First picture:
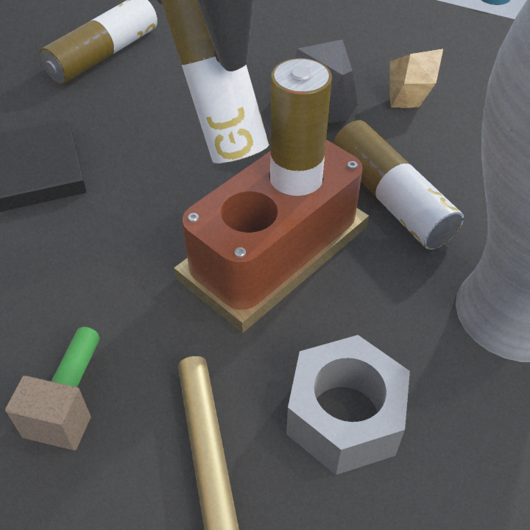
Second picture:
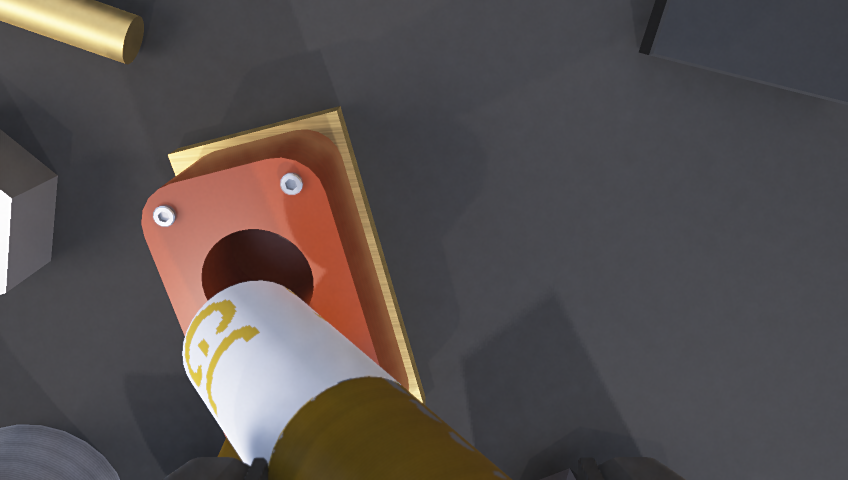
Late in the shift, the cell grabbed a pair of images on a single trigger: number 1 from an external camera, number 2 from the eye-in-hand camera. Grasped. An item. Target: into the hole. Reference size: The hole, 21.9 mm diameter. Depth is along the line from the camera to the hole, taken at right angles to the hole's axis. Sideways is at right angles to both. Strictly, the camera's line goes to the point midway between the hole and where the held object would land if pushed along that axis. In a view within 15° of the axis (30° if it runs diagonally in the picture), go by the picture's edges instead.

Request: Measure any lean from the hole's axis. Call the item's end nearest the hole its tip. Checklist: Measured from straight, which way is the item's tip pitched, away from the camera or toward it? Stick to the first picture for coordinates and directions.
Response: The tip is pitched 29.9° toward the camera.
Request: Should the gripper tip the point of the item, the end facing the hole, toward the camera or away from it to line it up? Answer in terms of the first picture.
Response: Away from it
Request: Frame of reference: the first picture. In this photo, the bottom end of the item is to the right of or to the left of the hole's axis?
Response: Left
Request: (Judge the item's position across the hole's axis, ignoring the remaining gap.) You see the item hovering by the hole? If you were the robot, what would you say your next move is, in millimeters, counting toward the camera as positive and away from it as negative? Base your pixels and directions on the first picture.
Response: +3.5 mm
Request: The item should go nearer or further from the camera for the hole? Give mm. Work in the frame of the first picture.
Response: Nearer, 3.5 mm.
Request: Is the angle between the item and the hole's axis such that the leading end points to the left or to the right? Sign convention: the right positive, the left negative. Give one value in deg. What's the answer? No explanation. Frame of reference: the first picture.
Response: 15.0
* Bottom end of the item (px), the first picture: [240, 153]
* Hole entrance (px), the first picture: [249, 211]
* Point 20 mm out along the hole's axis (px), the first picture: [248, 172]
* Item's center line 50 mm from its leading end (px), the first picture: [197, 9]
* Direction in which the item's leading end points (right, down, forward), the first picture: [0.28, 0.90, 0.35]
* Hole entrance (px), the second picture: [257, 282]
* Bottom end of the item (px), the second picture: [248, 341]
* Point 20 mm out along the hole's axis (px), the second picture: [231, 327]
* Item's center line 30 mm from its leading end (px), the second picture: [331, 435]
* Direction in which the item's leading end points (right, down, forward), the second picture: [-0.55, -0.29, 0.79]
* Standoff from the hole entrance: 25.9 mm
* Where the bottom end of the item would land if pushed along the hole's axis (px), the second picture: [279, 280]
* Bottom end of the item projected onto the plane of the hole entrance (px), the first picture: [242, 205]
